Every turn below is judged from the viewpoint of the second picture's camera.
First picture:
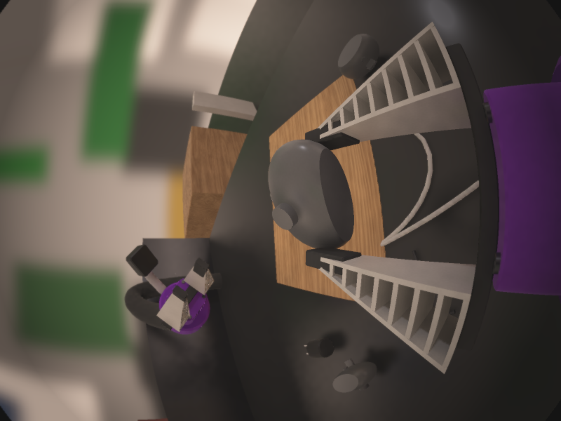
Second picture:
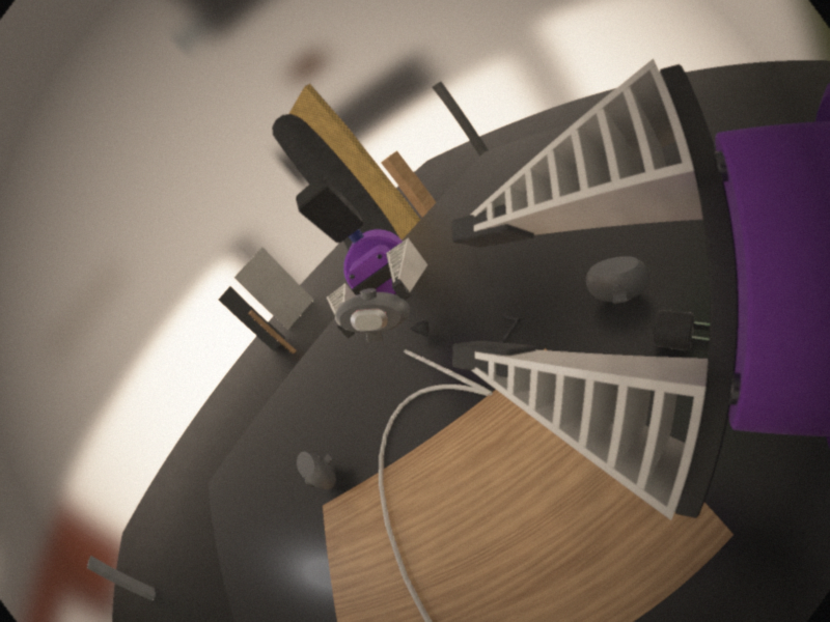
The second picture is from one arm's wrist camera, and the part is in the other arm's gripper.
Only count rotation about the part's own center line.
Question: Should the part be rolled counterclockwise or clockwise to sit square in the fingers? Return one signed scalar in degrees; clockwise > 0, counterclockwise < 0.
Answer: -31
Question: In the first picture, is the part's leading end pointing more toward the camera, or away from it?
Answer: away
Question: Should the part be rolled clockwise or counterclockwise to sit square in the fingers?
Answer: counterclockwise
